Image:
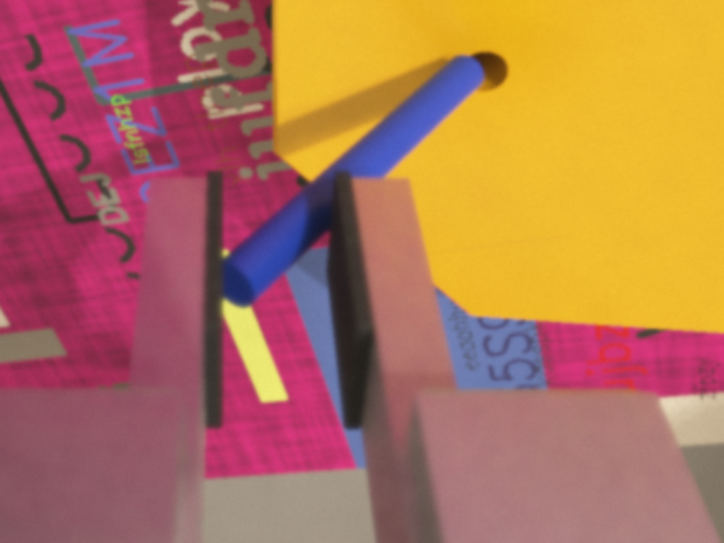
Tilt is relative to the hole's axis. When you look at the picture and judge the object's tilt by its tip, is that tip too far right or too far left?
The tip is too far right.

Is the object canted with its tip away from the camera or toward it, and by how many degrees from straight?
Tip away from the camera, 12°

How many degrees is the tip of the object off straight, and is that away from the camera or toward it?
12°, away from the camera

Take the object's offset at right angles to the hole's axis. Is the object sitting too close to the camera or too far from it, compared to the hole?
Too close

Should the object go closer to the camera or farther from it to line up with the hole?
Farther

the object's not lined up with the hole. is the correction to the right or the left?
to the right
